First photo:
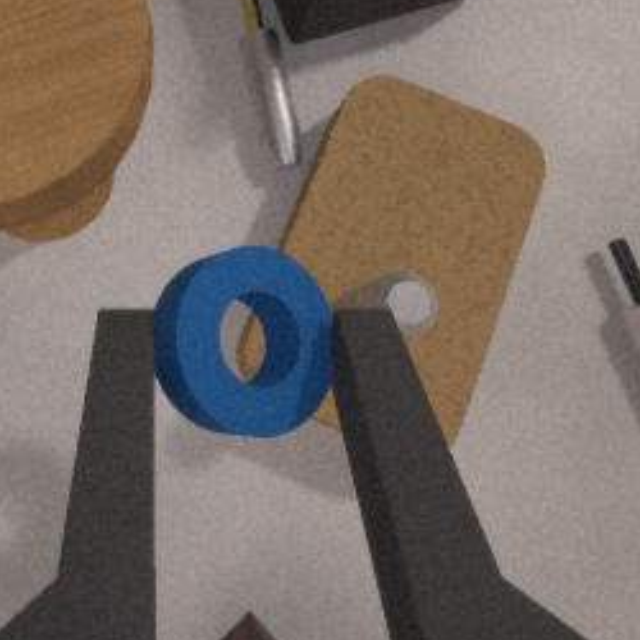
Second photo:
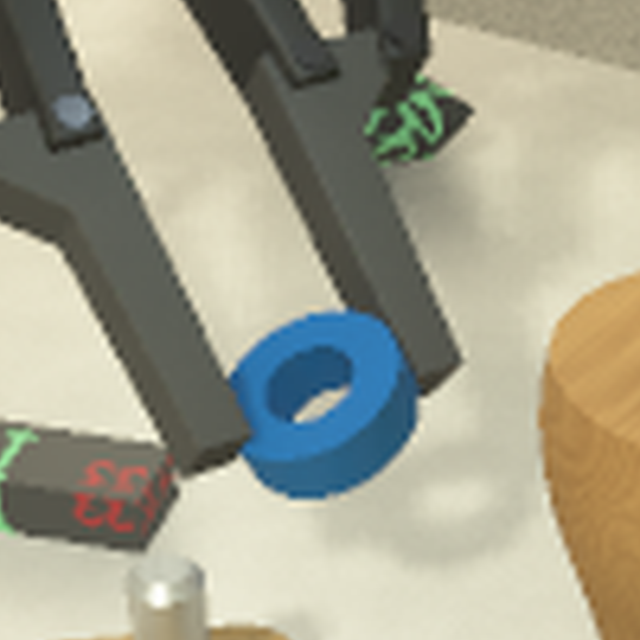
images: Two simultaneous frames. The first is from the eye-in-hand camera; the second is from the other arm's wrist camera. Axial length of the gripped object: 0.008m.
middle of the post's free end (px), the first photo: (409, 302)
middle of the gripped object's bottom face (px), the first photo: (228, 342)
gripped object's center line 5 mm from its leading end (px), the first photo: (247, 340)
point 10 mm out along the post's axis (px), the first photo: (434, 295)
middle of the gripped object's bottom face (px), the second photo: (332, 425)
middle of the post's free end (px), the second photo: (164, 568)
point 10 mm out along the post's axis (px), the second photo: (156, 503)
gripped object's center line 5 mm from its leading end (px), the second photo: (318, 400)
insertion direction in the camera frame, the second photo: [0.01, 0.76, 0.65]
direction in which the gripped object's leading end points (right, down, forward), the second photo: [0.34, 0.53, 0.77]
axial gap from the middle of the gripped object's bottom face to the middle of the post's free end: 7.6 mm
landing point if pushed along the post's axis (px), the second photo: (334, 472)
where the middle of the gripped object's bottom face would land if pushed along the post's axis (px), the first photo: (222, 344)
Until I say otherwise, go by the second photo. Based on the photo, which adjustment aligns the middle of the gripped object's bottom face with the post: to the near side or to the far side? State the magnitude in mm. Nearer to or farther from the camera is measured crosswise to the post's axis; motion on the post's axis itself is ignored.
near side, 18.5 mm
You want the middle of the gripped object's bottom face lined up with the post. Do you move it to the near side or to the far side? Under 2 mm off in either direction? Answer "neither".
near side
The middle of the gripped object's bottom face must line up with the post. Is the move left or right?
left
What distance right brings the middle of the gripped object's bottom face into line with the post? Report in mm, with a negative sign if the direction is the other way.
-22.7
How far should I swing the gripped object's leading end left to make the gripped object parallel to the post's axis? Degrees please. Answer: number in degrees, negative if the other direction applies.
21.2
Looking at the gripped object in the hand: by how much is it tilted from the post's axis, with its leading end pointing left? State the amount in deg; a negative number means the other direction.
-21.2
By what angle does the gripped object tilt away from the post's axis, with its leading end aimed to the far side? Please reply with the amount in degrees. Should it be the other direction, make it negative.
13.0
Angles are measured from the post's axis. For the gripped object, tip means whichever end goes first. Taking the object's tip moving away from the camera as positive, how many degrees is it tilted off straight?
13.0°
